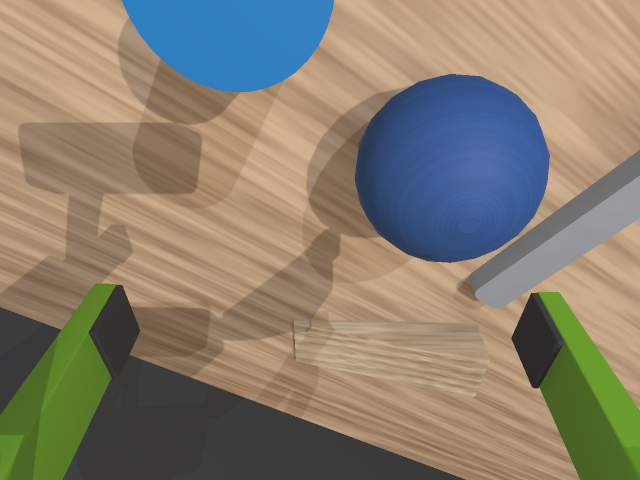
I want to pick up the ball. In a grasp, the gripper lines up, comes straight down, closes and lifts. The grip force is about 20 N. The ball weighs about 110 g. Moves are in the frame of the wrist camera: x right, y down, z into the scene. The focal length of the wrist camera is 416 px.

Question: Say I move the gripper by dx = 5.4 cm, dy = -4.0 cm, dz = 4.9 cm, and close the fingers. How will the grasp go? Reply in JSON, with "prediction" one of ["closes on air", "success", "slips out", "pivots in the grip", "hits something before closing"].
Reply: {"prediction": "success"}

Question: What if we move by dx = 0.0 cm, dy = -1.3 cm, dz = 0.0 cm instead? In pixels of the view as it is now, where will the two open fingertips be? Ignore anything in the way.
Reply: (132, 260) and (520, 267)

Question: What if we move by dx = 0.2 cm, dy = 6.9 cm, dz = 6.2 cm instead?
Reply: (204, 449) and (454, 455)
